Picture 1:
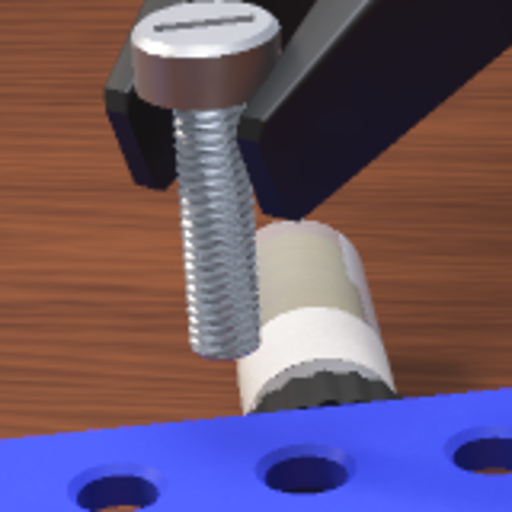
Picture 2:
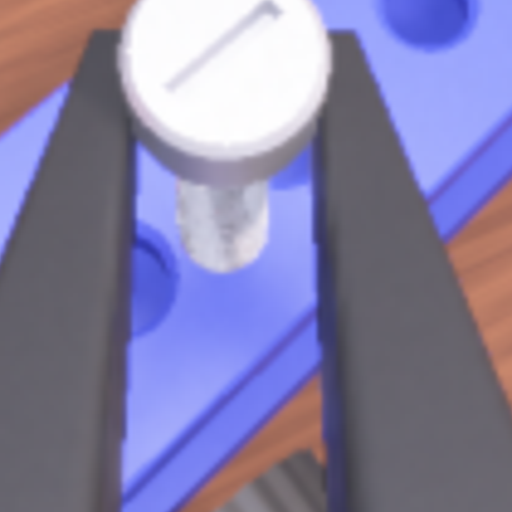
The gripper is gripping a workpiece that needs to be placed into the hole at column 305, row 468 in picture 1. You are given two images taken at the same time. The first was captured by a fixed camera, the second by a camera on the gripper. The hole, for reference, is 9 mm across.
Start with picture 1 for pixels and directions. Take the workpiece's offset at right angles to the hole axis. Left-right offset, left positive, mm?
7.8 mm
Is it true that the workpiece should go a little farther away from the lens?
No
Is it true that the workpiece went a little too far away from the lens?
Yes
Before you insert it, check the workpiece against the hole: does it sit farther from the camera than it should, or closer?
Farther
